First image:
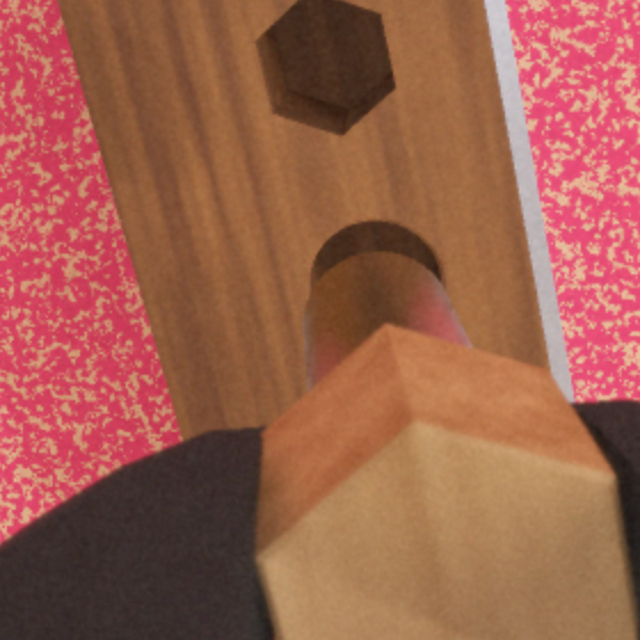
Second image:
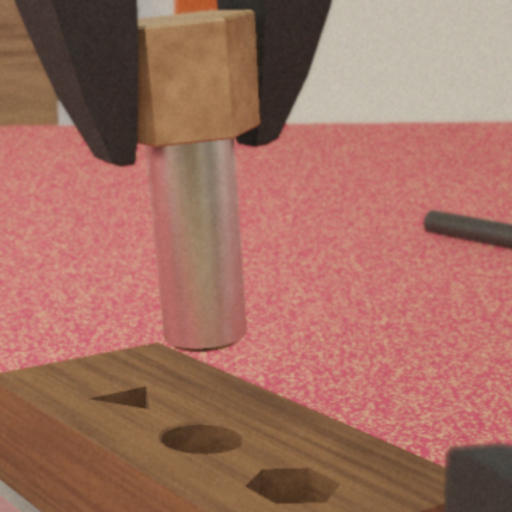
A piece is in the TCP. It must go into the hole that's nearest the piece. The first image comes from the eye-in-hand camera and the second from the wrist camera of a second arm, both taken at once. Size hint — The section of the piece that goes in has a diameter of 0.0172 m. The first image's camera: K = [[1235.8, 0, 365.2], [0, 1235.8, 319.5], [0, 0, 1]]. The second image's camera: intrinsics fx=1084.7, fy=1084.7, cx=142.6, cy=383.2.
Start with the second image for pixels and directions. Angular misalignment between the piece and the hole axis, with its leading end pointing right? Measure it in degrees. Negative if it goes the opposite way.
+5
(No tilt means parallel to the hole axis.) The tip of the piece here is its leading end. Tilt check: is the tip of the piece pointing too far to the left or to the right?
right
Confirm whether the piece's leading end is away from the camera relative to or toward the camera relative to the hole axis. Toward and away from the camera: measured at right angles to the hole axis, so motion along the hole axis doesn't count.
Toward
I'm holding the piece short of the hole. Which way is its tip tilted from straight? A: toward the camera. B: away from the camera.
B
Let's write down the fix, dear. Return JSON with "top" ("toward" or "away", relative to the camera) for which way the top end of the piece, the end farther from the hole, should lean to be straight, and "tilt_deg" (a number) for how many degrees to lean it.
{"top": "away", "tilt_deg": 3}
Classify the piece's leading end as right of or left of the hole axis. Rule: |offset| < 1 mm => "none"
none
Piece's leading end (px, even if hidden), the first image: (376, 320)
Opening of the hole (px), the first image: (375, 286)
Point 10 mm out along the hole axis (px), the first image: (373, 309)
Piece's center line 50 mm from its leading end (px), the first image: (431, 521)
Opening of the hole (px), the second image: (202, 437)
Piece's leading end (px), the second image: (205, 339)
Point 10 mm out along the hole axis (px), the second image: (202, 393)
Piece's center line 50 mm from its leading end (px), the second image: (185, 90)
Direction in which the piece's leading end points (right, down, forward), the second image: [0.10, 0.92, 0.37]
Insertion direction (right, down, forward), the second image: [0.00, 0.95, 0.33]
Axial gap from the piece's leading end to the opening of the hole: 22.8 mm
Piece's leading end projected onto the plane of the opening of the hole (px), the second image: (204, 442)
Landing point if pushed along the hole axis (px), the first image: (381, 265)
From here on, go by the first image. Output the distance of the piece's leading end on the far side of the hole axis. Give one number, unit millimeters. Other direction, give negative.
-3.0
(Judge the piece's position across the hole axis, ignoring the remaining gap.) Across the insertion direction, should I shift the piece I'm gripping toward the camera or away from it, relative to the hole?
I should shift it away from the camera.
